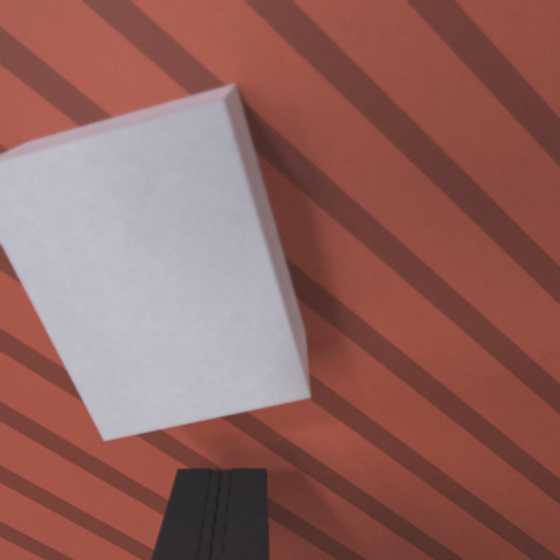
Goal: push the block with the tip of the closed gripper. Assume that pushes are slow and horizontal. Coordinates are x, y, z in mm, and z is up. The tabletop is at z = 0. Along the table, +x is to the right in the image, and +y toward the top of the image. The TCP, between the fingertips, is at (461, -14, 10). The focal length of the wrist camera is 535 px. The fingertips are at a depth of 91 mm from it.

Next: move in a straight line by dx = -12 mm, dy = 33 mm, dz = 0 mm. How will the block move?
It slides, and turns clockwise by about 20° (seen from above).
